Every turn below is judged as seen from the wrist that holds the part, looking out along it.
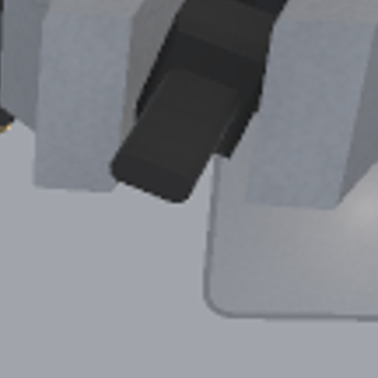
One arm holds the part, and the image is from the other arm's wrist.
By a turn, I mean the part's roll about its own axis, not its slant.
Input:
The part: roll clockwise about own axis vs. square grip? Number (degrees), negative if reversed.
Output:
-18
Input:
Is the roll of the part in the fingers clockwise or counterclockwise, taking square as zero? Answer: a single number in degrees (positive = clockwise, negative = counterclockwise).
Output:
-18
